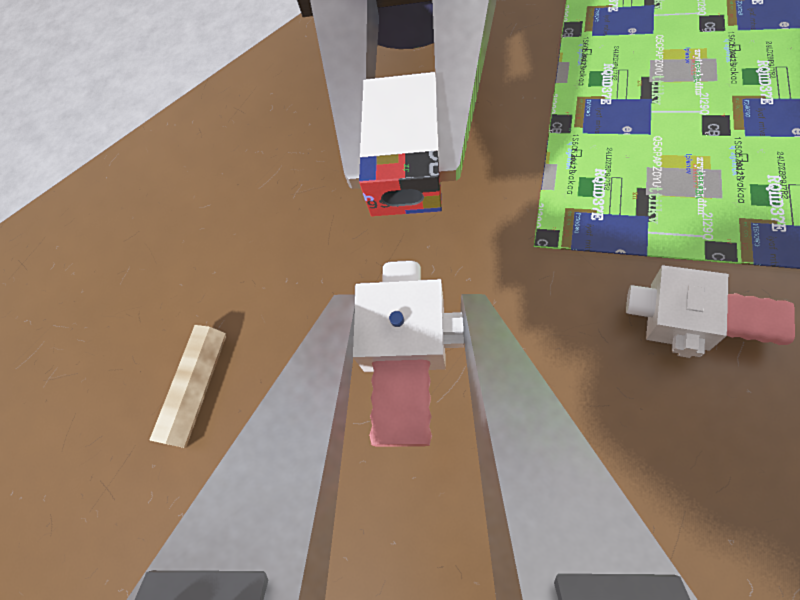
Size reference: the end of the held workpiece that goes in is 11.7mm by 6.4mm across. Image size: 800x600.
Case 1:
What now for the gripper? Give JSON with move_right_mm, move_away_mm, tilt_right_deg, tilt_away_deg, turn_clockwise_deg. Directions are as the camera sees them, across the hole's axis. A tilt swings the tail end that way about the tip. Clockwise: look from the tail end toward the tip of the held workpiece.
{"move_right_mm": 0.2, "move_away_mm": 0.0, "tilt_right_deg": 0, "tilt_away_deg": 0, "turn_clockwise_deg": 0}

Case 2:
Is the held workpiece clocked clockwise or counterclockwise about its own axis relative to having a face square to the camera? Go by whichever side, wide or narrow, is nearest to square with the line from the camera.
counterclockwise

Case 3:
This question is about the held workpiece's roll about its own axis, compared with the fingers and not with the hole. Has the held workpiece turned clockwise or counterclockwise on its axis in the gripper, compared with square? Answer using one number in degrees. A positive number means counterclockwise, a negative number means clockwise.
7
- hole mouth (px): [402, 198]
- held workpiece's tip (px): [401, 266]
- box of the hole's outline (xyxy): [382, 190, 422, 205]
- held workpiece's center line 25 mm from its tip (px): [401, 343]
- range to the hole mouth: 16.0 cm
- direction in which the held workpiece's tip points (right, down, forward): [0.01, -0.92, 0.39]
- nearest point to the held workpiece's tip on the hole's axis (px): [402, 266]
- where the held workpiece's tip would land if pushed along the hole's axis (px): [401, 198]
